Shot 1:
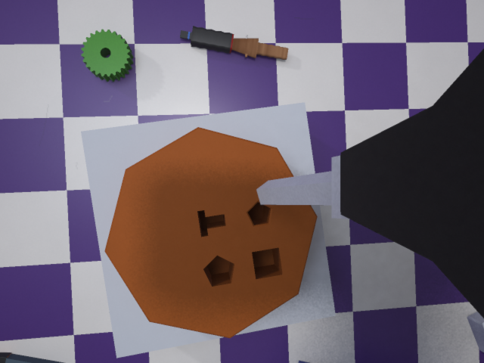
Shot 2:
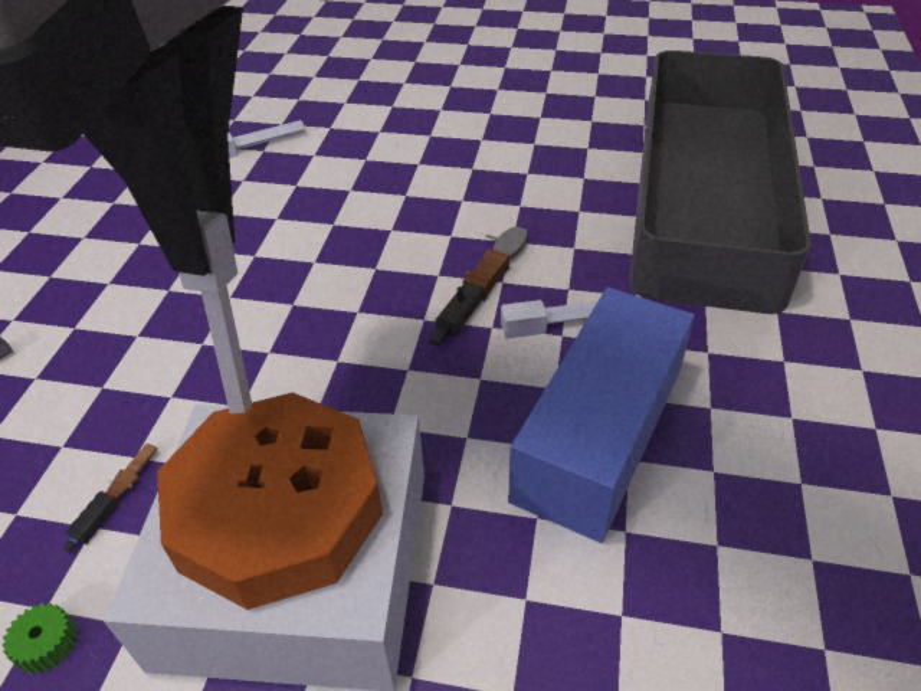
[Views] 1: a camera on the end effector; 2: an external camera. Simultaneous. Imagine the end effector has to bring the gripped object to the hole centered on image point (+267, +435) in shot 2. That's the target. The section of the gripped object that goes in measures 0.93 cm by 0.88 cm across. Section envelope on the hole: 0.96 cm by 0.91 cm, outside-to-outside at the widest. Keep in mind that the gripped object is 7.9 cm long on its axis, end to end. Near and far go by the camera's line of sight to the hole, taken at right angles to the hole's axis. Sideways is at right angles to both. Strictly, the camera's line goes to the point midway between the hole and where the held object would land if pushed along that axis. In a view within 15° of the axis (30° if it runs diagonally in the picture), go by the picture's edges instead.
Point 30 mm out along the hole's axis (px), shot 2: [250, 385]
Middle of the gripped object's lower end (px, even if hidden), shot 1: [267, 193]
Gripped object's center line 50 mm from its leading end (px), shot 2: [213, 294]
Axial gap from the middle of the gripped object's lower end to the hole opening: 13.7 mm

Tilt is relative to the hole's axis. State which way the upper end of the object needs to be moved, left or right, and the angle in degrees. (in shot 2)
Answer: Left, 5 degrees
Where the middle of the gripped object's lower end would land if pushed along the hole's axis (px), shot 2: [247, 430]
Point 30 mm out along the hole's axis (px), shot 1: [273, 222]
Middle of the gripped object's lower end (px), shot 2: [239, 408]

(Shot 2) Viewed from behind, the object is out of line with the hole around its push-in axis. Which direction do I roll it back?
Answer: Counterclockwise
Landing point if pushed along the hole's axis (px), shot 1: [261, 192]
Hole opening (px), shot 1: [260, 214]

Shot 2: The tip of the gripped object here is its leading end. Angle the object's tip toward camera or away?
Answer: away

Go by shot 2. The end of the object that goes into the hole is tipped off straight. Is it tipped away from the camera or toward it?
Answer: toward

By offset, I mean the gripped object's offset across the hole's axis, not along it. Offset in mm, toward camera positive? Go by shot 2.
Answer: -5.9 mm

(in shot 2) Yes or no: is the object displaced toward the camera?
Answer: No

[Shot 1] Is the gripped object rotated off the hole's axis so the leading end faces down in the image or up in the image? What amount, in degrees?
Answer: Down, 3 deg

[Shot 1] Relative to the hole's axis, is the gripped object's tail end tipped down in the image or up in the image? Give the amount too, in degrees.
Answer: Up, 3 deg
